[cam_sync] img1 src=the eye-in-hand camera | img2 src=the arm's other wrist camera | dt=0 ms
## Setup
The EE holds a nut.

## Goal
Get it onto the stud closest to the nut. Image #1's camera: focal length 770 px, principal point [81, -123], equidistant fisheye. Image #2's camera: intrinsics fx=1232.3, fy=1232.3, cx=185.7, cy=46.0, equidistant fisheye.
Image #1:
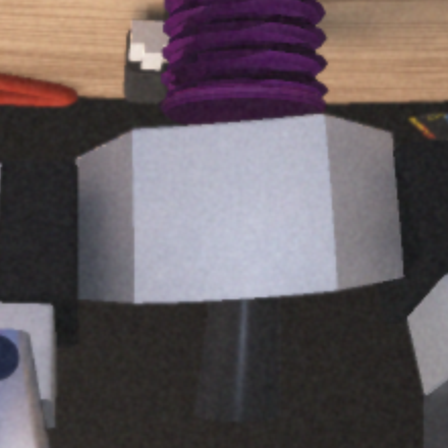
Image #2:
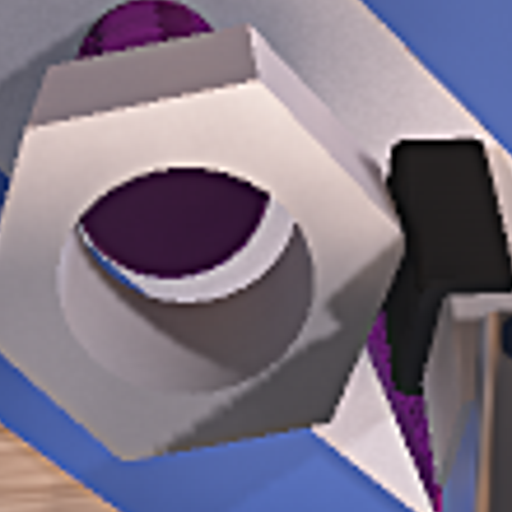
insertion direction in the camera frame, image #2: [-0.08, -0.27, 0.96]
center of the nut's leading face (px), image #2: [186, 203]
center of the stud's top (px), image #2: [172, 193]
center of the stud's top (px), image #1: [243, 115]
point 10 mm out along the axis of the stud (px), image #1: [241, 200]
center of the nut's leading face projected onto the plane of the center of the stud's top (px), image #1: [234, 116]
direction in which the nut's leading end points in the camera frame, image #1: [0.00, -0.87, 0.50]
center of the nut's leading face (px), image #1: [233, 148]
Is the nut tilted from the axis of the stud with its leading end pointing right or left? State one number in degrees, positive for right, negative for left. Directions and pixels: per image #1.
-4.4
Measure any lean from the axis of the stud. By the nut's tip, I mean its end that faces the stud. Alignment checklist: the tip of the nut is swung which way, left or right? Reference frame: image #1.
left
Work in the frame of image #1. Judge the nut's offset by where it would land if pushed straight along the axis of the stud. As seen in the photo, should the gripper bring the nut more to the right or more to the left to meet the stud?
It should bring it more to the right.
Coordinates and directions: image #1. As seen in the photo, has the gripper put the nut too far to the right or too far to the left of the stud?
It has put it too far to the left.
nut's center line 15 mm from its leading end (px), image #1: [239, 276]
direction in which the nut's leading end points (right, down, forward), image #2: [0.00, -0.28, 0.96]
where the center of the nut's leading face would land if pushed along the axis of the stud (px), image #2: [183, 188]
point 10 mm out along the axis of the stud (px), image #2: [180, 235]
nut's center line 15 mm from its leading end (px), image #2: [186, 275]
